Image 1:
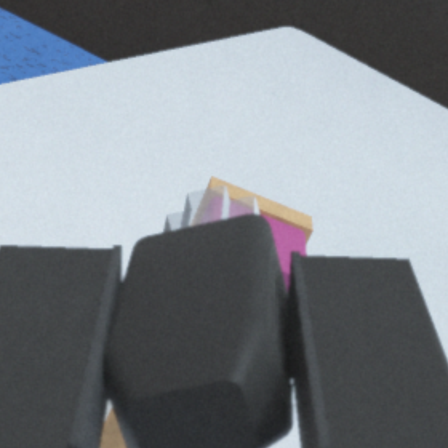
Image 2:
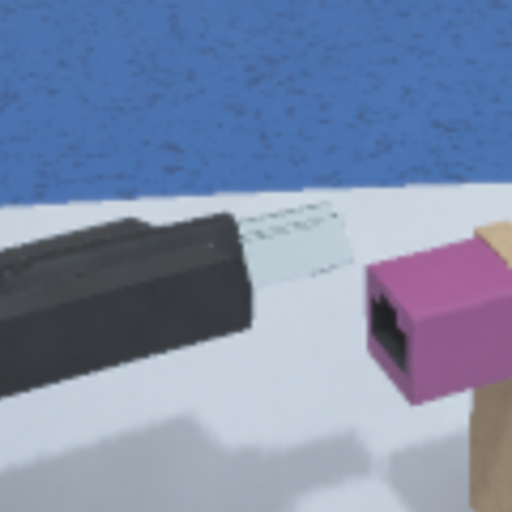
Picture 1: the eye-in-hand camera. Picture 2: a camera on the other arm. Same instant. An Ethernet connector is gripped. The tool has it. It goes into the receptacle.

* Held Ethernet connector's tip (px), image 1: (217, 227)
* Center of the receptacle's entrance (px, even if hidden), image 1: (239, 307)
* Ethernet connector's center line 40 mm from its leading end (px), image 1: (198, 384)
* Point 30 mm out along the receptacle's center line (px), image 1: (234, 429)
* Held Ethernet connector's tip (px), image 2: (335, 243)
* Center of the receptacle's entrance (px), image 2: (389, 335)
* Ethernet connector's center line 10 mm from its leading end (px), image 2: (266, 258)
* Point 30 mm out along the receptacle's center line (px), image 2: (182, 394)
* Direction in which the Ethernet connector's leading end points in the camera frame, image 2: [0.88, -0.26, 0.41]
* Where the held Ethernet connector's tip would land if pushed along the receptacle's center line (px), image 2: (363, 236)
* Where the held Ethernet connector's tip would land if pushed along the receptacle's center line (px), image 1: (218, 215)
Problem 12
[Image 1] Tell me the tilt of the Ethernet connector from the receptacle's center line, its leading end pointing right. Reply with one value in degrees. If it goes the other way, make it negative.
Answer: 1
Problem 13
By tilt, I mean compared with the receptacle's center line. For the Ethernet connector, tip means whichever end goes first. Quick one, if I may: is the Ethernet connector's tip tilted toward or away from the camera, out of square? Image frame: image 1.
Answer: Away
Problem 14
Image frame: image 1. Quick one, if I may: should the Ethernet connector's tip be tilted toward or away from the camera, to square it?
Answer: Toward
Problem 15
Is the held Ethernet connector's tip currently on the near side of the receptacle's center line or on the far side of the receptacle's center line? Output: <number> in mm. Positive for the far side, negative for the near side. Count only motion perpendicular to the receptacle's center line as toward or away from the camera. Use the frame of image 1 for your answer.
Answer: -14
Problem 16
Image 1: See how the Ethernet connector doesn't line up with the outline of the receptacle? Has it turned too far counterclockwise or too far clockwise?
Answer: counterclockwise
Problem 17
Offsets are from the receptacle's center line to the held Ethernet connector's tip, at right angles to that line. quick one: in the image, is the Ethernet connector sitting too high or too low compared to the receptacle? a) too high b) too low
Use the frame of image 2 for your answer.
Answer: a
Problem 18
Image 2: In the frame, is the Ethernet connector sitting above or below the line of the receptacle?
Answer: Above
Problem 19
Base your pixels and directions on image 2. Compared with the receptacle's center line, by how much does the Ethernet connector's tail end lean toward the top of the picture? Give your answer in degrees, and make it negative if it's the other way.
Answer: 2
